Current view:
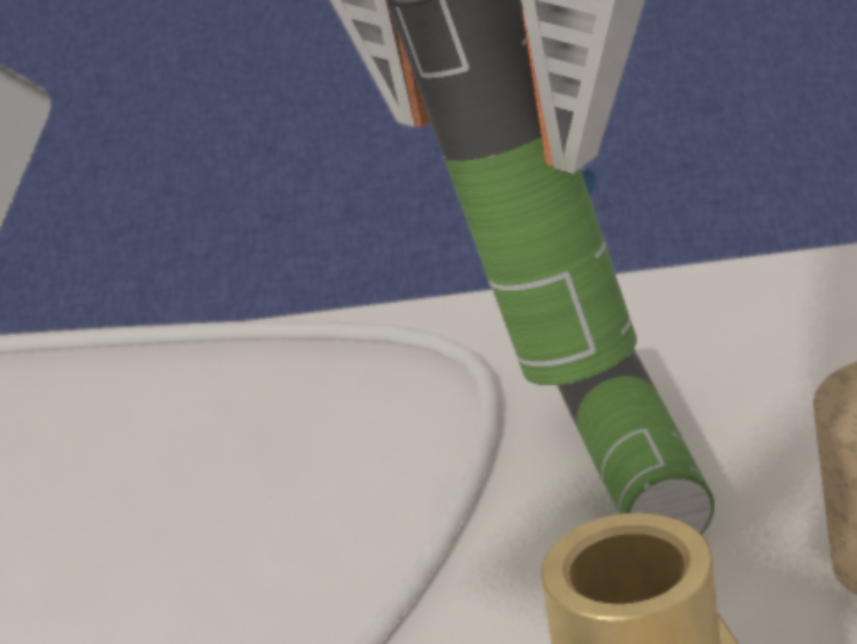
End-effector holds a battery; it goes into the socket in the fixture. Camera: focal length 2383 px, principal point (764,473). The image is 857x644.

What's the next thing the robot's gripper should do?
Tilt the battery's tail end 11.4 degrees to the right and 10.7 degrees toward the viewer, pivoting on its lower end. Shift the battery 3.5 mm to the right and 1.3 mm away from the viewer. Then slide it straight in.
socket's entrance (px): (626,563)
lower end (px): (581,358)
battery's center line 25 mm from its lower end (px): (535,229)
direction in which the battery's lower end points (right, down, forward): [0.28, 0.86, 0.43]
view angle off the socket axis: 52.4 degrees
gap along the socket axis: 47.4 mm
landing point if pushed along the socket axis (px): (608,570)
